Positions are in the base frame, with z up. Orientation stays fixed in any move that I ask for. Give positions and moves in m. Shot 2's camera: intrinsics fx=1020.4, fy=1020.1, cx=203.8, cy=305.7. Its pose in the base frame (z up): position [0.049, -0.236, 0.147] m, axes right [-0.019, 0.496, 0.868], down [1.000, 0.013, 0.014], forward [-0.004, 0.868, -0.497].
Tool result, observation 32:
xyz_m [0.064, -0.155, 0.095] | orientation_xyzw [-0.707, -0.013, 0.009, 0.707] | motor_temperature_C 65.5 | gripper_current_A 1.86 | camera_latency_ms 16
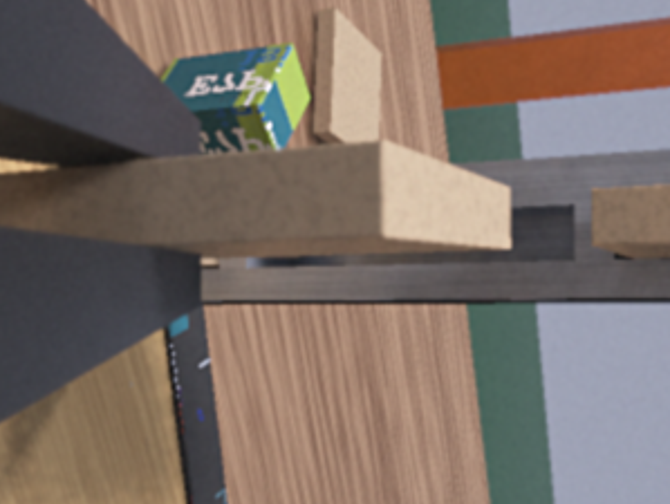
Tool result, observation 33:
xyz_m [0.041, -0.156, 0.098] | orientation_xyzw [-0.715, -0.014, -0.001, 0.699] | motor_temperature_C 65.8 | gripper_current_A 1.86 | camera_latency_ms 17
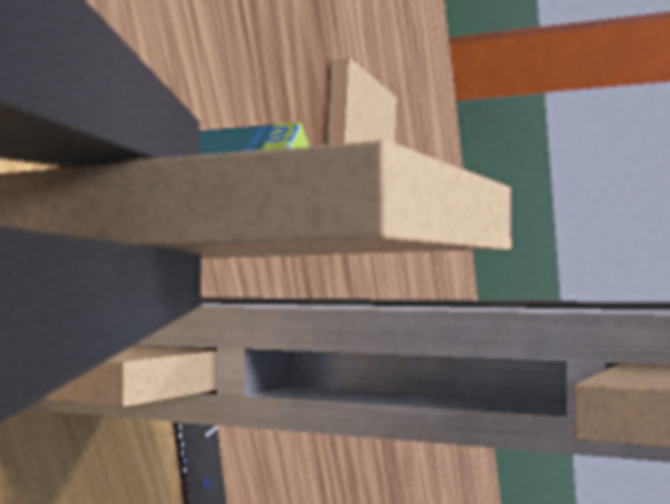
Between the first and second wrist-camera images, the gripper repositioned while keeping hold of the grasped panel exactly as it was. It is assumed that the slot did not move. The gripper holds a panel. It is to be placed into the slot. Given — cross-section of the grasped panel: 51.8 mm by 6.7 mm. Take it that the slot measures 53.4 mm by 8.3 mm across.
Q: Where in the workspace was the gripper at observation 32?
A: [0.064, -0.155, 0.095]
